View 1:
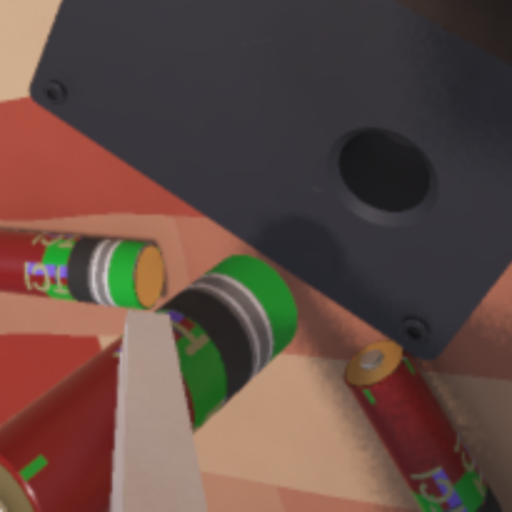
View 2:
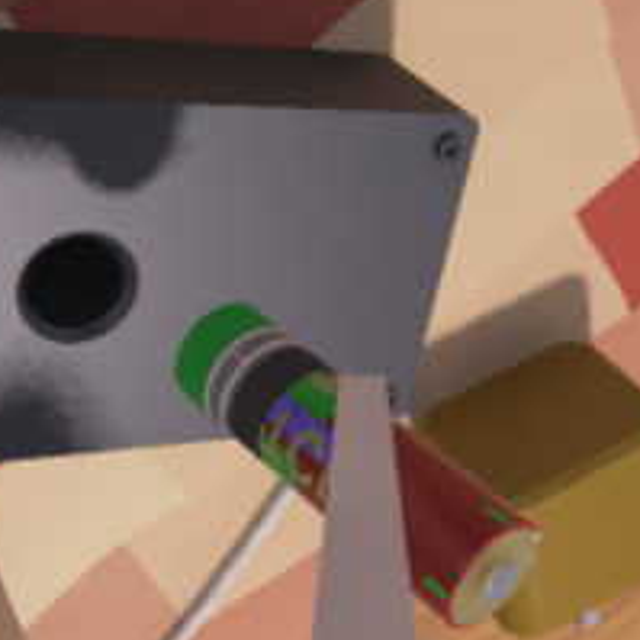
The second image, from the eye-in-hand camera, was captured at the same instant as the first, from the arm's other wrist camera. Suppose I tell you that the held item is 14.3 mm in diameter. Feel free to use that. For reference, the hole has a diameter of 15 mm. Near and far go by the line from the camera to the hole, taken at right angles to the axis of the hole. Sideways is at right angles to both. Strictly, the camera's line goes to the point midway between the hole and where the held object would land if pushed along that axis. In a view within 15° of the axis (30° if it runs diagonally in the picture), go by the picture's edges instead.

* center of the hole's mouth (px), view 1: (381, 177)
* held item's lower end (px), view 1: (255, 301)
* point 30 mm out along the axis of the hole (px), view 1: (329, 293)
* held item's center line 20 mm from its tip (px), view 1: (170, 372)
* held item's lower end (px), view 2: (218, 350)
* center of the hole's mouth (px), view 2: (78, 288)
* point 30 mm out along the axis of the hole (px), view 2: (148, 396)
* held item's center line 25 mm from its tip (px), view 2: (344, 454)
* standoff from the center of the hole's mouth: 31.9 mm
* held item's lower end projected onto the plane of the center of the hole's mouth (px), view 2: (136, 241)
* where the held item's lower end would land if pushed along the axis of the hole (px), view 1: (319, 181)
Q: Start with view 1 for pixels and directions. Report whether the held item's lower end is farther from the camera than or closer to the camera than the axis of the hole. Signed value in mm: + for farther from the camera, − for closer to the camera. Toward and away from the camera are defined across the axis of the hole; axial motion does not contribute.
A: 6.8
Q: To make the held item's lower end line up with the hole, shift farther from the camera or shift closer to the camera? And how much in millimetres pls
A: 6.8 mm closer
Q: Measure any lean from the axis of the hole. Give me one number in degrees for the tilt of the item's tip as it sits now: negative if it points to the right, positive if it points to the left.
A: -14.4°
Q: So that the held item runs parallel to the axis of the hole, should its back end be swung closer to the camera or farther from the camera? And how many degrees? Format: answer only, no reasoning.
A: 2.6 degrees farther
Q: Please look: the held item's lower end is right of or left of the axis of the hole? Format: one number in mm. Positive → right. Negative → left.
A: -8.4
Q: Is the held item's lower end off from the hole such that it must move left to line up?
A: no
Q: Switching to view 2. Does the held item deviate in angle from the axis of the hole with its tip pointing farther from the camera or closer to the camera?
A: closer
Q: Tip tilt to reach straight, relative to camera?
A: 9.9° away from the camera.
